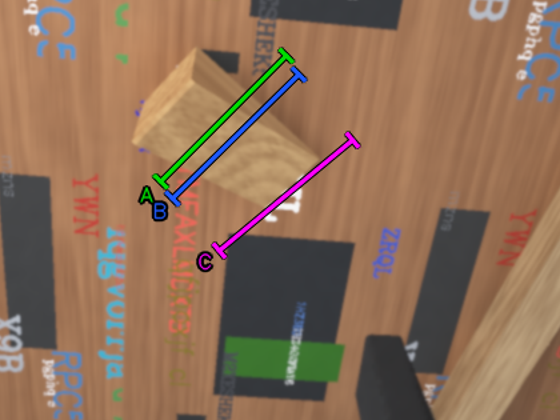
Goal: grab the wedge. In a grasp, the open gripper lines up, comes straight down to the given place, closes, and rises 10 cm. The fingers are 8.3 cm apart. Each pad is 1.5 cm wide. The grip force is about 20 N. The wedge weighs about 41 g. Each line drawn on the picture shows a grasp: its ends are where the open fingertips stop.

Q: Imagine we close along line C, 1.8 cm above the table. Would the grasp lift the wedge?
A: No
